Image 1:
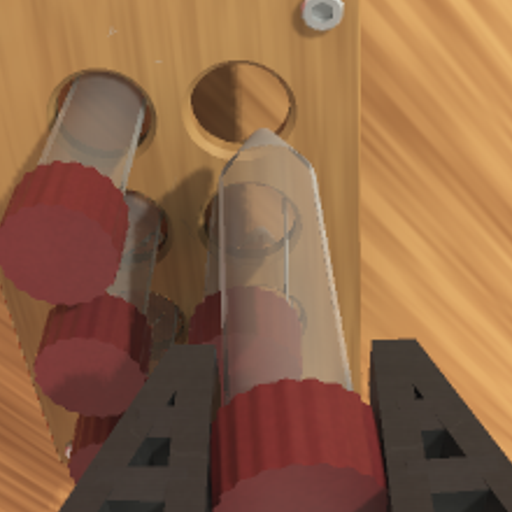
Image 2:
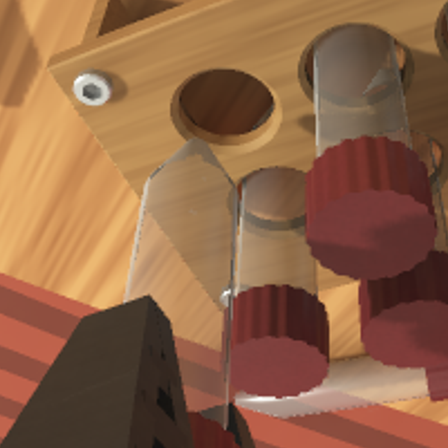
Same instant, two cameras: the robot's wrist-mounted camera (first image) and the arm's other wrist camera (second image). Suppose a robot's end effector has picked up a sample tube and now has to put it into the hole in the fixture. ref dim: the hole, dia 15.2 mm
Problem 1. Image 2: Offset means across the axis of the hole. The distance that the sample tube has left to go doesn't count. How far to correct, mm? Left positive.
-4 mm
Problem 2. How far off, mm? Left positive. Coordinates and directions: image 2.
4 mm
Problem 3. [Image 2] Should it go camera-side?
No.
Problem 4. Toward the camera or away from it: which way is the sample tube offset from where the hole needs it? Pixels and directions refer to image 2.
Toward
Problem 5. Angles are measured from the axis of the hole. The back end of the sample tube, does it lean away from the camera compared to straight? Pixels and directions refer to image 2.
No
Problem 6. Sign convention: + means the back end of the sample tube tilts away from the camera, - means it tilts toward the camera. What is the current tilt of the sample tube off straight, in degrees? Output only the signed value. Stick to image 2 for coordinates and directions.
-4
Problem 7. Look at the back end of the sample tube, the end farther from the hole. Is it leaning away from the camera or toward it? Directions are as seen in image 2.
Toward it
